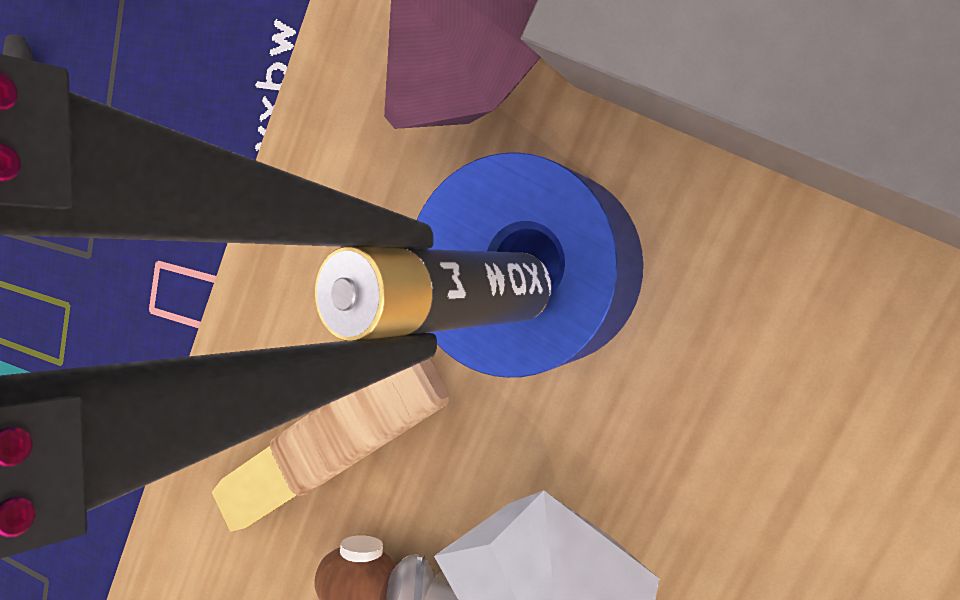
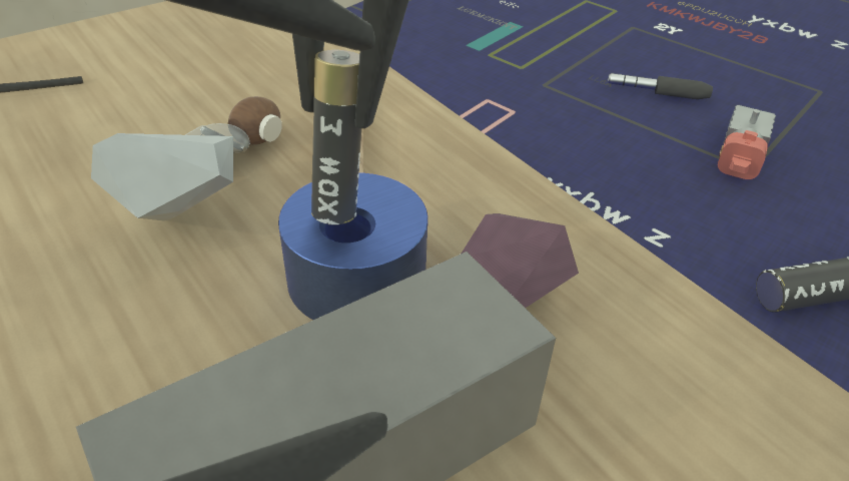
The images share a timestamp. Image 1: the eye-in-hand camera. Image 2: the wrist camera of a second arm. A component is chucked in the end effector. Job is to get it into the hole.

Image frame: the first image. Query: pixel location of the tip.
x=521, y=287
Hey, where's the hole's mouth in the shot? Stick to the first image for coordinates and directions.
x=524, y=263
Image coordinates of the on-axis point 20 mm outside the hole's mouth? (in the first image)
x=496, y=261
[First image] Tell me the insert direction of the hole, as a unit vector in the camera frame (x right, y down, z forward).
[0.40, -0.03, 0.92]
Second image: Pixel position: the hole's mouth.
x=347, y=224
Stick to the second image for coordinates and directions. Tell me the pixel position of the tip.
x=333, y=213
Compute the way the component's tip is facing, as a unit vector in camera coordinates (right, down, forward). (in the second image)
[-0.11, 0.84, 0.53]
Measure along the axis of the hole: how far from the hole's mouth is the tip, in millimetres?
3.1 mm
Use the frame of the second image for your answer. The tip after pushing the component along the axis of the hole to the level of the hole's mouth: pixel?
x=334, y=219
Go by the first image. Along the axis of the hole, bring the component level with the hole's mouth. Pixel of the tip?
x=525, y=286
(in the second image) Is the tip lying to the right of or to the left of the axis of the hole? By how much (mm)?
left, 5.3 mm
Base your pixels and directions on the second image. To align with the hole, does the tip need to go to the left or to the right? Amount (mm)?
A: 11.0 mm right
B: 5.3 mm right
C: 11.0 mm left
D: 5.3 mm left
B
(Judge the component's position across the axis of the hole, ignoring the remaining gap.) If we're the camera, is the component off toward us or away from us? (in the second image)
away from us
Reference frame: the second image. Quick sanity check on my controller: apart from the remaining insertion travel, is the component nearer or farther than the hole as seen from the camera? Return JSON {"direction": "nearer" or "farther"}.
{"direction": "farther"}
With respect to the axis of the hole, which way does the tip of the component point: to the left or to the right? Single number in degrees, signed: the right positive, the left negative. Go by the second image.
-6
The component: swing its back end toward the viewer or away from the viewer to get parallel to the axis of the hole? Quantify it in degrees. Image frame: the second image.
toward, 9 degrees
